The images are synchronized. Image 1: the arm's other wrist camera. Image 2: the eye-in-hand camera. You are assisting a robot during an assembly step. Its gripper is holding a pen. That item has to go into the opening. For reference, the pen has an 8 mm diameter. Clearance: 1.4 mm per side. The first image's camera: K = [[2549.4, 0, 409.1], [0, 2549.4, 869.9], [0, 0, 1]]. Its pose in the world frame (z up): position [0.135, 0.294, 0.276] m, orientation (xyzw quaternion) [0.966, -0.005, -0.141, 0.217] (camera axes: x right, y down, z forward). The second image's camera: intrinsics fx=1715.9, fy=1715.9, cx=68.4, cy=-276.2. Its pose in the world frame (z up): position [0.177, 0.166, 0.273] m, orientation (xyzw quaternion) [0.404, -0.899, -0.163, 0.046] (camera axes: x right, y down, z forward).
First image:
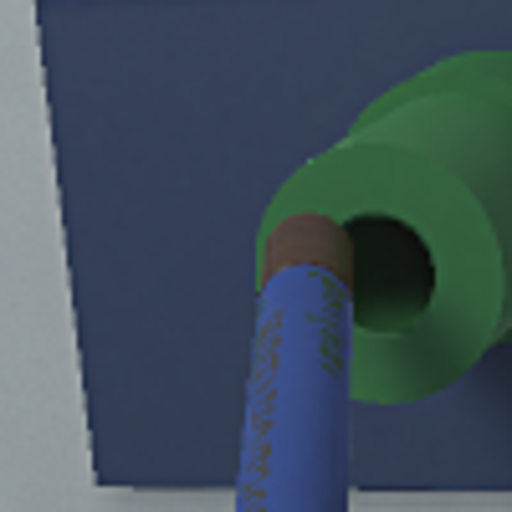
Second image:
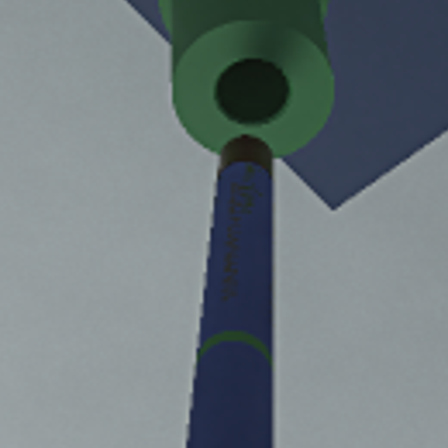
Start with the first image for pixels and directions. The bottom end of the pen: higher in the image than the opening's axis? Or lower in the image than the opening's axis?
Higher

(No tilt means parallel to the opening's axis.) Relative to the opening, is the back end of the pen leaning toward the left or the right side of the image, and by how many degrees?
Toward the right side, 16 degrees

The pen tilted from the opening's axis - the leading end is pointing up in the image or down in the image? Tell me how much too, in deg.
7° up

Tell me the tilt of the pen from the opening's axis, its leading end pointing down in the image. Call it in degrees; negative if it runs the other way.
-7
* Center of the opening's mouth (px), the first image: (377, 276)
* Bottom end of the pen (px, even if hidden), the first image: (309, 252)
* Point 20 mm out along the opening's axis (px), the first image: (312, 326)
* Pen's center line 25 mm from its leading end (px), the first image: (302, 358)
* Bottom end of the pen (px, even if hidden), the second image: (246, 160)
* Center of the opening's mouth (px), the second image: (252, 91)
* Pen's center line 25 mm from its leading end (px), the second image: (243, 215)
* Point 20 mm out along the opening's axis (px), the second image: (260, 168)
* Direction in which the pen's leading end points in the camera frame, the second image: [0.12, -0.04, 0.99]
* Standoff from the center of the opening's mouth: 10.3 mm
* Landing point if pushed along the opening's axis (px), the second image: (243, 121)
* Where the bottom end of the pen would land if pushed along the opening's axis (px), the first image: (343, 229)

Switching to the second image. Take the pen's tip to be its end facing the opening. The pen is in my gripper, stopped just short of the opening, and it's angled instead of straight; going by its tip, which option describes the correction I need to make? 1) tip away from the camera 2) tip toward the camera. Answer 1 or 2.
2
